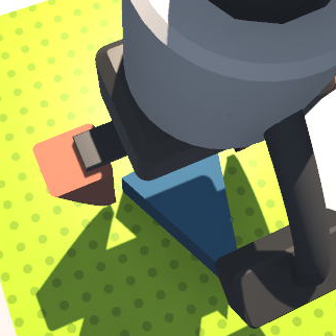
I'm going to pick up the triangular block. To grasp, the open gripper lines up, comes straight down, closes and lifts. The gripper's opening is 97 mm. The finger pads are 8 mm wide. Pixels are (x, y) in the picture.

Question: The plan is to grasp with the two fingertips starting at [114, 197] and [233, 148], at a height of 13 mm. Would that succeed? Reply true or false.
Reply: true
